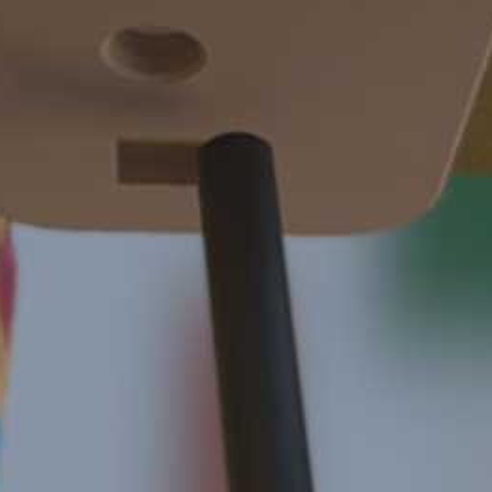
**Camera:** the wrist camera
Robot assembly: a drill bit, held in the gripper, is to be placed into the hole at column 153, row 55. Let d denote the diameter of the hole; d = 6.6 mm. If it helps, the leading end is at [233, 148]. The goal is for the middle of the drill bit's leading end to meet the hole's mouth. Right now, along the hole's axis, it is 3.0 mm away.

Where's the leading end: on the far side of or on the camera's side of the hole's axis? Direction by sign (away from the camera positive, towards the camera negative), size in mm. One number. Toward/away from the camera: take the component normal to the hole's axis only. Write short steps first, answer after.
Leading end at [233, 148], hole at [153, 55]
Gap along the axis ≈ 3.0 mm
Pushed straight in, it lands at [233, 113]
Its miss has a component of 55.3 px away from the camera
Scale that way ≈ 7.09 px/mm
Offset = 55.3 / 7.09 = 7.8 mm
So: 7.8
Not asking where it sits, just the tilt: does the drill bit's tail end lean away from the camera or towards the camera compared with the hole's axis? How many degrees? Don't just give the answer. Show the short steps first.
If it were straight, the drill bit would be seen about 62° from end-on
It's seen about 58° from end-on
Its tail end leans 62 - 58 = 4° towards the camera, so its leading end points away from the camera
So: 4° towards
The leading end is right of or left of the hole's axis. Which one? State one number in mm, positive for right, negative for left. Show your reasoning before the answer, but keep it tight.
Leading end at [233, 148], hole at [153, 55]
Gap along the axis ≈ 3.0 mm
Pushed straight in, it lands at [233, 113]
Its miss has a component of 81.1 px right
Scale that way ≈ 13.6 px/mm
Offset = 81.1 / 13.6 = 6.0 mm
So: 6.0
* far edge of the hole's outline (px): [154, 79]
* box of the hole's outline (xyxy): [107, 29, 199, 79]
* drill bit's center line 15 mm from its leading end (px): [252, 327]
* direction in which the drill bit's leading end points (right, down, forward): [-0.10, -0.92, 0.38]
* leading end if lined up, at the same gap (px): [152, 92]
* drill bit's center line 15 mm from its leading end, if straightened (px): [230, 334]
